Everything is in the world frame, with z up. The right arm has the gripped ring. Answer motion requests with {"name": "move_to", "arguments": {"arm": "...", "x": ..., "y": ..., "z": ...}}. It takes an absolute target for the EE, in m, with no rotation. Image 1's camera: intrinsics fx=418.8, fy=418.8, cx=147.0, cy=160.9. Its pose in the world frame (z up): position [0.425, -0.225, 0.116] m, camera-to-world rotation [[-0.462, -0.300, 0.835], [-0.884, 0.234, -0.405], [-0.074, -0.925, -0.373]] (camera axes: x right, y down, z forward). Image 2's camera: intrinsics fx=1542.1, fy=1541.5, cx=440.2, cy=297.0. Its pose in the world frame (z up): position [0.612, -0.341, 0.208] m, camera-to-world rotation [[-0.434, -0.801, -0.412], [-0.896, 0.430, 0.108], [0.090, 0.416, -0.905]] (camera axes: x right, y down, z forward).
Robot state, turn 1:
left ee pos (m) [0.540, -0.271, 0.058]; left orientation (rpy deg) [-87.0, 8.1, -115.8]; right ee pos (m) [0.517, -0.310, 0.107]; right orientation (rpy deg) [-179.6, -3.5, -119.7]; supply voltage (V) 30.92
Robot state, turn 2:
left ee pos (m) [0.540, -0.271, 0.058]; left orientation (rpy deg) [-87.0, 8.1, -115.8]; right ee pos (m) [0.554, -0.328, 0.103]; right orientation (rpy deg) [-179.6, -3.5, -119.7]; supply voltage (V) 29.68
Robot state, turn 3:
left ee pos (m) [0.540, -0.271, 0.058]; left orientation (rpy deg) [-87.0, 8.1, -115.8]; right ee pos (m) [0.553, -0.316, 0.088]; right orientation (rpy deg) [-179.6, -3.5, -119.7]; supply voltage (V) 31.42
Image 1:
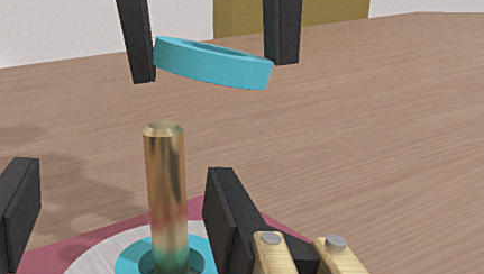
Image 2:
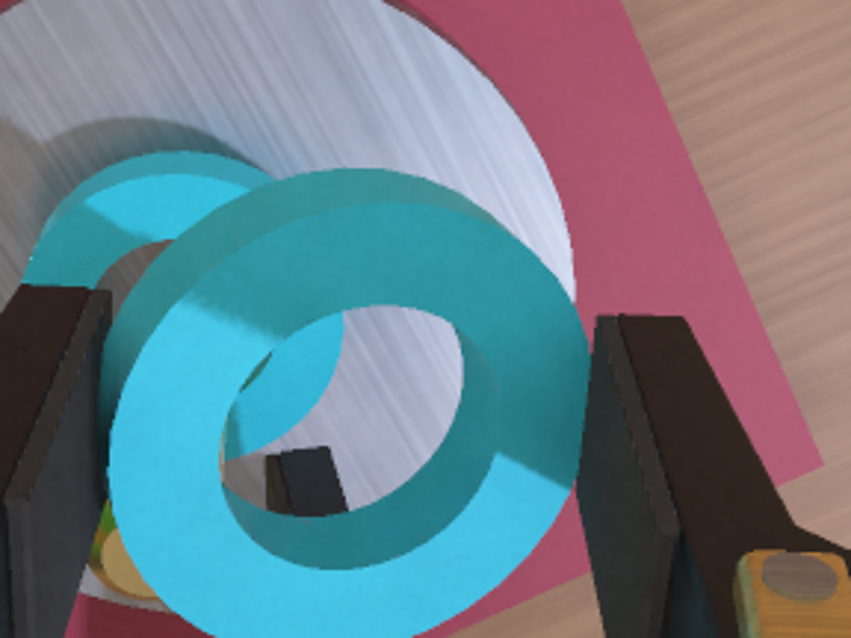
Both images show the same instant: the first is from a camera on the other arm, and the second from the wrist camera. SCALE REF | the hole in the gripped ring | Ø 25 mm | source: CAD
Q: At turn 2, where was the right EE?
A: [0.554, -0.328, 0.103]
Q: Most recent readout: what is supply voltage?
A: 31.42 V
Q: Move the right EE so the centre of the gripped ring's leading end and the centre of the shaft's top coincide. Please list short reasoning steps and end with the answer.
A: Now at [0.553, -0.316, 0.088]
Move by [-0.013, 0.027, -0.011]
x: 0.553 - 0.013 = 0.540
y: -0.316 + 0.027 = -0.289
z: 0.088 - 0.011 = 0.077
So: {"name": "move_to", "arguments": {"arm": "right", "x": 0.540, "y": -0.289, "z": 0.077}}
